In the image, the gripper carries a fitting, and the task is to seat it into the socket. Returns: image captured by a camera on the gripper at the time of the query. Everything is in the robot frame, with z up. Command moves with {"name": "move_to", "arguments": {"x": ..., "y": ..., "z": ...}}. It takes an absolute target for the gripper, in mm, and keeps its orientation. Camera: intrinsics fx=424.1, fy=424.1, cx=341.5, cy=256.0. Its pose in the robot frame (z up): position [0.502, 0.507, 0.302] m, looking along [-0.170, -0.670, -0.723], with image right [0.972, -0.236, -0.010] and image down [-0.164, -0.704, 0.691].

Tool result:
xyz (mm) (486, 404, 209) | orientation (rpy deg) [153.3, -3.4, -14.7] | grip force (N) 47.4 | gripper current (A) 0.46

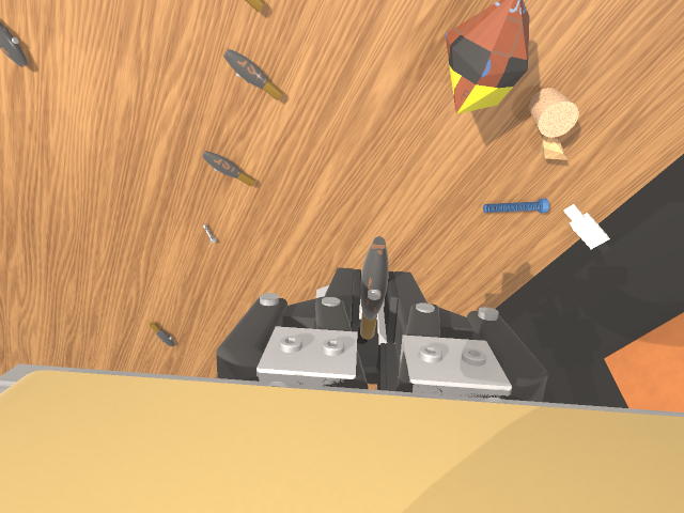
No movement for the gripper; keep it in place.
{"name": "move_to", "arguments": {"x": 486, "y": 404, "z": 209}}
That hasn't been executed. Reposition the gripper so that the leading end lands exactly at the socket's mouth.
{"name": "move_to", "arguments": {"x": 482, "y": 395, "z": 204}}
